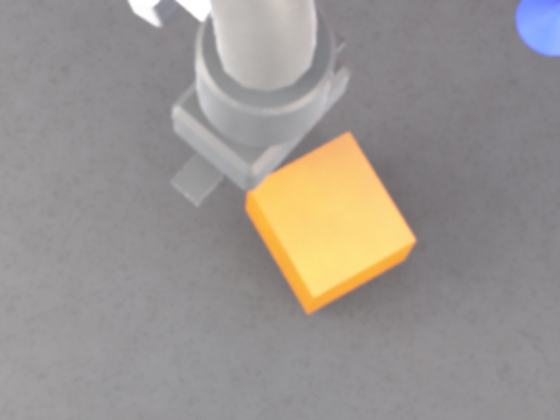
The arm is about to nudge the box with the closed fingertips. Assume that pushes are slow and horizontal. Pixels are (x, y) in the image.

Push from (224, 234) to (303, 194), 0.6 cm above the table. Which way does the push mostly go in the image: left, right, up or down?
right

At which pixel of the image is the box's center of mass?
(328, 224)

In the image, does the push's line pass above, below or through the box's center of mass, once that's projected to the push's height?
Above it

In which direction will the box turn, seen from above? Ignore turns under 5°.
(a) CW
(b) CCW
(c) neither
a
